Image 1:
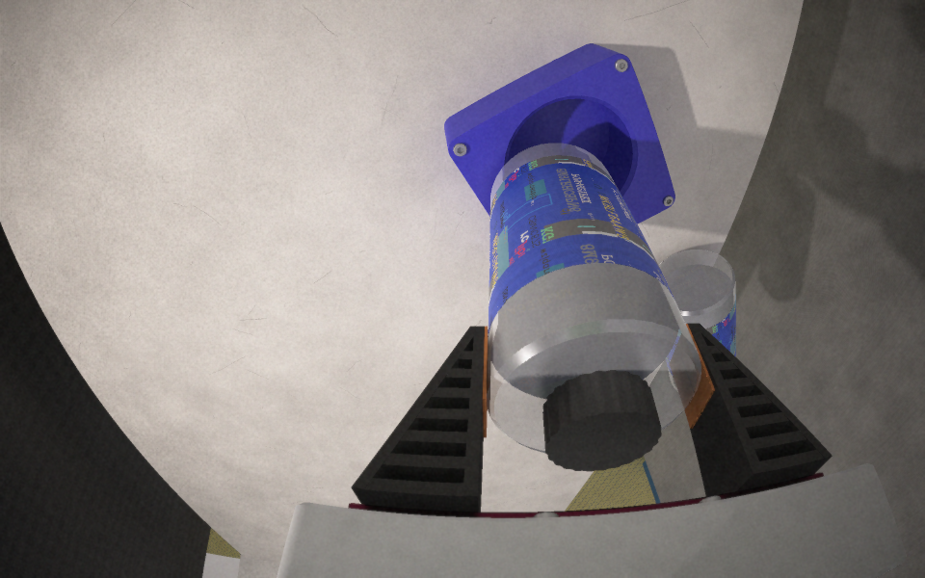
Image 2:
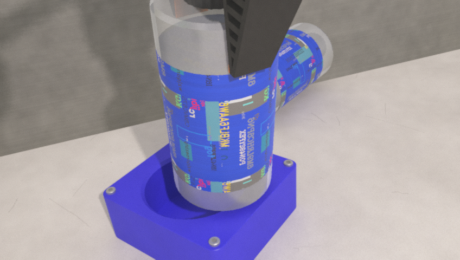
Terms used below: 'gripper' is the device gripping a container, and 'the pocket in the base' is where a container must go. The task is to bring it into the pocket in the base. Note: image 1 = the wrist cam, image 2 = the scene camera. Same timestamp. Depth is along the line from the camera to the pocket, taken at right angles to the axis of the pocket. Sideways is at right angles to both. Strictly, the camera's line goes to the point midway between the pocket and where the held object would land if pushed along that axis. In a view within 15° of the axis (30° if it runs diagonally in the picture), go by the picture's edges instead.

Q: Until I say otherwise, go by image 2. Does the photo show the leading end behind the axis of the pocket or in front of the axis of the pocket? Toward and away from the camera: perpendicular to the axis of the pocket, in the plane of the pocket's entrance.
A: in front
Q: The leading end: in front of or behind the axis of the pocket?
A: in front
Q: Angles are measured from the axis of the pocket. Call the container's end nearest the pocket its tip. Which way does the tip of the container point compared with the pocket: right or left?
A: Left
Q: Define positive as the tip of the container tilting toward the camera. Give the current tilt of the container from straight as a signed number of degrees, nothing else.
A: -8.3
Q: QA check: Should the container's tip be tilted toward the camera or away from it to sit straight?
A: The tip should be tilted 8.3° toward the camera.
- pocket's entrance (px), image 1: (574, 164)
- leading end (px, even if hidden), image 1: (552, 200)
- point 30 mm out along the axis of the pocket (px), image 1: (596, 192)
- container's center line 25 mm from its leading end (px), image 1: (559, 227)
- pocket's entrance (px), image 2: (194, 181)
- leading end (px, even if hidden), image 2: (222, 175)
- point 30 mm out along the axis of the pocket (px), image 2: (187, 142)
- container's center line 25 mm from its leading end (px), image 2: (221, 144)
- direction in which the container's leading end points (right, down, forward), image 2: [0.02, 0.76, 0.64]
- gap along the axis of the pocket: 6.1 mm
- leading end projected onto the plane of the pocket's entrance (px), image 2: (223, 183)
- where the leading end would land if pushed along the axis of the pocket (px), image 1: (549, 194)
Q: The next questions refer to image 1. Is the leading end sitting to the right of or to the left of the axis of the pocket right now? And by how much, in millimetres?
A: left, 18.0 mm
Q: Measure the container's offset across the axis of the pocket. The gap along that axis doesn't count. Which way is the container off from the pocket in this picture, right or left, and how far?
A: Left, 18.0 mm
